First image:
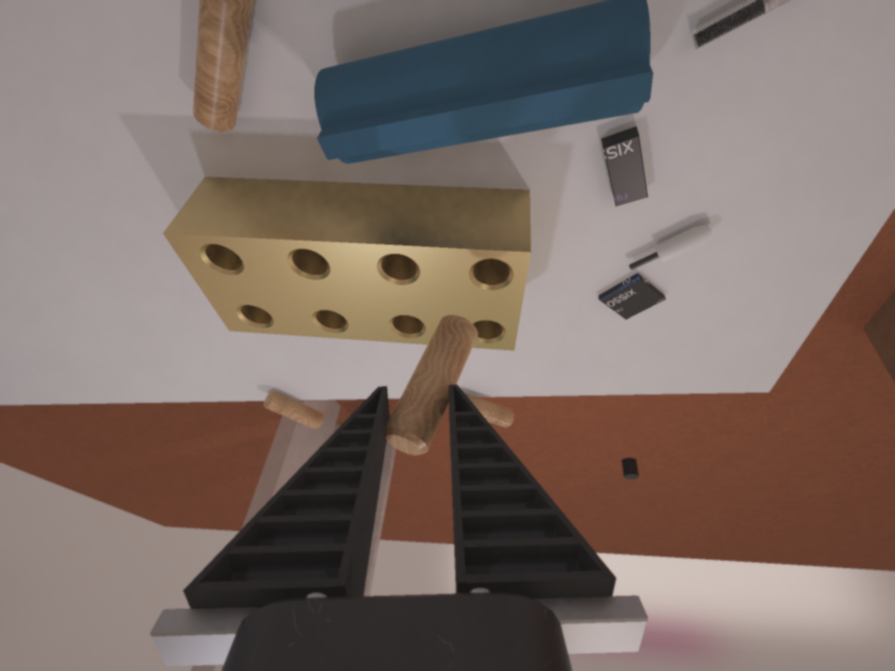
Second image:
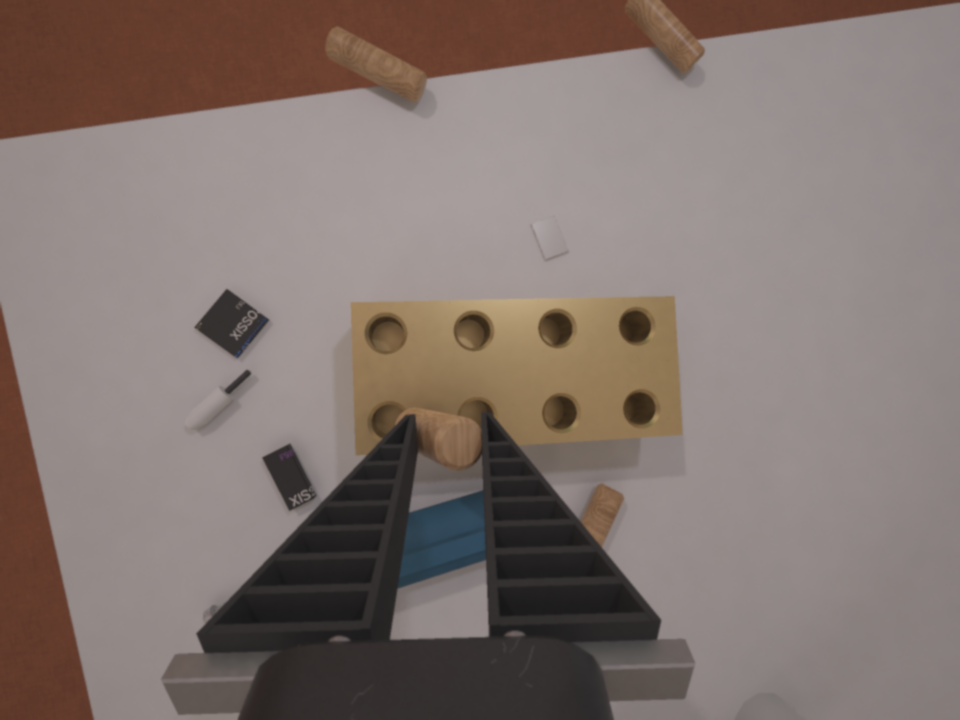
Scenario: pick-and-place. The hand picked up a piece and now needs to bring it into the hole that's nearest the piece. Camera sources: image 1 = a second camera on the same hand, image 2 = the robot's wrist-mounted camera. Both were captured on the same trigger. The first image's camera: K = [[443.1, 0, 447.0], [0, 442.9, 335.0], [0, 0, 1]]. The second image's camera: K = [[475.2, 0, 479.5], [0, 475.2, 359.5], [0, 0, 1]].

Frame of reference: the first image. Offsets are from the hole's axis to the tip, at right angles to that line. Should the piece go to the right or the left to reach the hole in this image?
The right
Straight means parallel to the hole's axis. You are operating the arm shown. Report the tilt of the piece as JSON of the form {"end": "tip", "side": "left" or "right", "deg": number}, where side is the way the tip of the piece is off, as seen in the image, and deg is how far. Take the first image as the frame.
{"end": "tip", "side": "right", "deg": 15}
